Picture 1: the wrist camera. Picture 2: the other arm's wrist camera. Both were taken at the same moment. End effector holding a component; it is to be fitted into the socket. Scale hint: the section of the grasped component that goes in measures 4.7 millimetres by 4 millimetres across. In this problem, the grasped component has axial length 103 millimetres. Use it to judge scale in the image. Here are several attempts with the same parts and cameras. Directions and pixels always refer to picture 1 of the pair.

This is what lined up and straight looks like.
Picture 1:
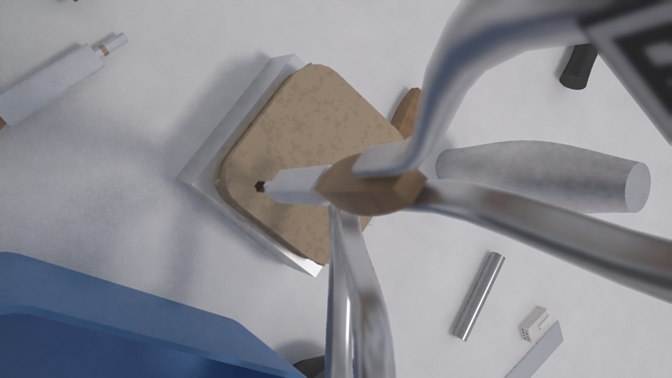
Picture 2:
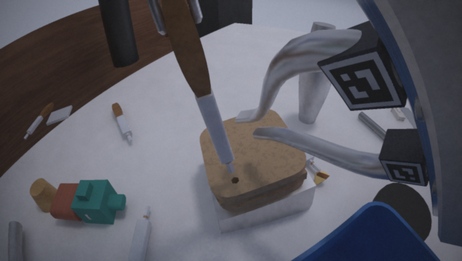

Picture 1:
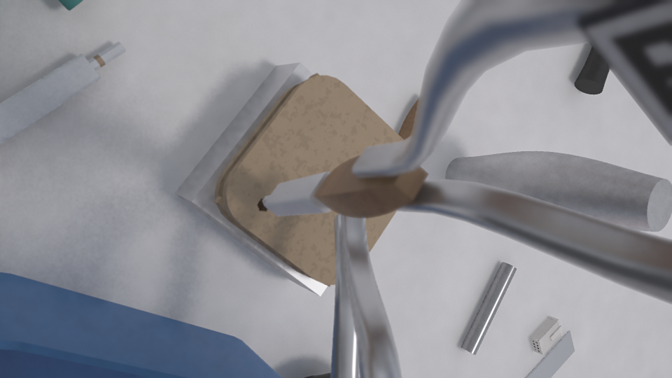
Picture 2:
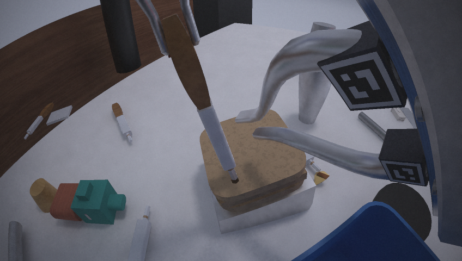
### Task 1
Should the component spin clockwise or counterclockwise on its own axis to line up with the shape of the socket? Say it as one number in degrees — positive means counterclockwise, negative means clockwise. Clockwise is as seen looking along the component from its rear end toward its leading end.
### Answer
0

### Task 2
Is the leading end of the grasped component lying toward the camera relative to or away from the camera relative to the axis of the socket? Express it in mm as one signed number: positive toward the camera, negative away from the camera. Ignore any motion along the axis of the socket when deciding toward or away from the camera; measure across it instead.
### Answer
-1.2

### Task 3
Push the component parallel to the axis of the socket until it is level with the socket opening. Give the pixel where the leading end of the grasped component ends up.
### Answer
(267, 201)

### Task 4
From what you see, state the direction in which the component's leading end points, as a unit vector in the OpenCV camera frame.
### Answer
[-0.43, 0.07, 0.90]

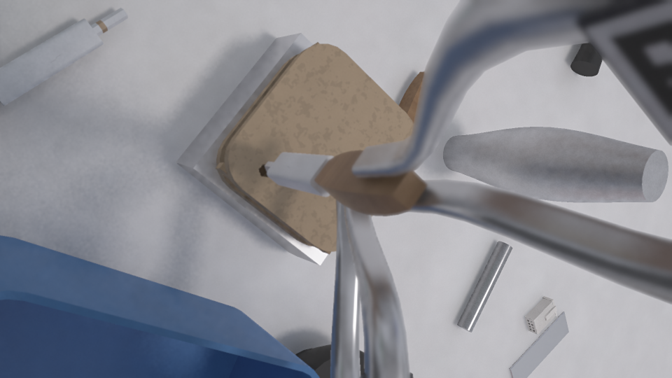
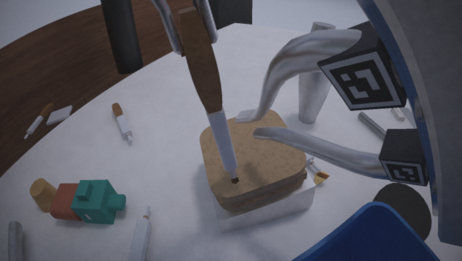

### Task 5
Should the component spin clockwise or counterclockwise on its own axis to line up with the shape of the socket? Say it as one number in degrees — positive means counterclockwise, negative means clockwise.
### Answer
0

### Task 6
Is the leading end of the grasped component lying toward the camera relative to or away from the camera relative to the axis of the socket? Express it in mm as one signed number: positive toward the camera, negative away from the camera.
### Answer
-1.4

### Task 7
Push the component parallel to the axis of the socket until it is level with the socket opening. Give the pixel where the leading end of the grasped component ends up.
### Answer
(268, 166)

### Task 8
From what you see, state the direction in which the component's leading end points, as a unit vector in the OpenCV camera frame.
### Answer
[-0.42, -0.09, 0.90]

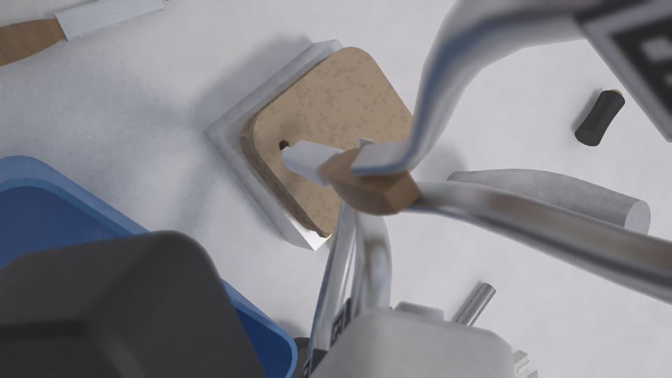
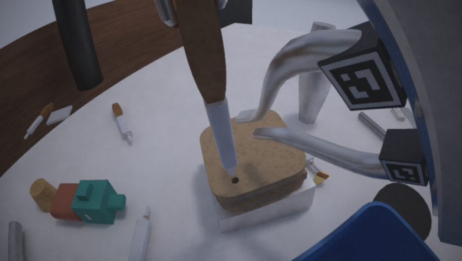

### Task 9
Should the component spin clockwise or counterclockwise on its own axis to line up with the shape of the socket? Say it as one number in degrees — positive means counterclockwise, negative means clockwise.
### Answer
1

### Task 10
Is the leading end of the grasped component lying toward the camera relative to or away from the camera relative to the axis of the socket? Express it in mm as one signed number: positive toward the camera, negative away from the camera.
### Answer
5.9

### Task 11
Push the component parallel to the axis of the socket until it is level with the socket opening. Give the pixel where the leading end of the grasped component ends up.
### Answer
(273, 154)

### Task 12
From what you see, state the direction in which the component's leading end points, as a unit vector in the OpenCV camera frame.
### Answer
[-0.34, -0.16, 0.93]

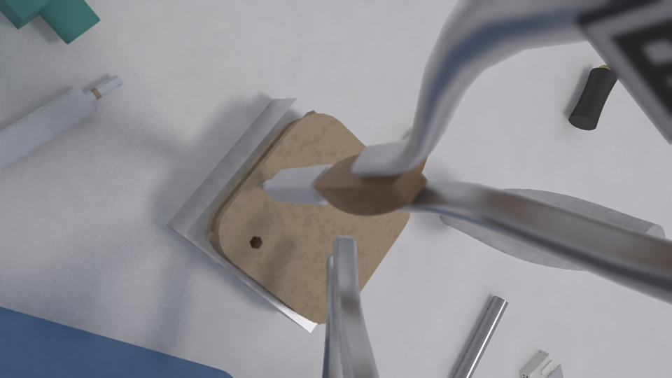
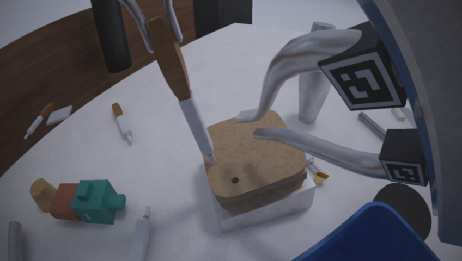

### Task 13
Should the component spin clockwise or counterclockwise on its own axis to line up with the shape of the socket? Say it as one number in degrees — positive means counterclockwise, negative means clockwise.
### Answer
5

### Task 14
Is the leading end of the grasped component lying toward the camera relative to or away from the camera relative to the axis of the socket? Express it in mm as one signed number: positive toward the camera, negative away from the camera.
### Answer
-1.3

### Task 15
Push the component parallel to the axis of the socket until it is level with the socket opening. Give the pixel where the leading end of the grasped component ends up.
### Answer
(267, 185)

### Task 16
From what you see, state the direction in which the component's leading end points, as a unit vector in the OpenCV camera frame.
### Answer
[-0.43, 0.00, 0.90]
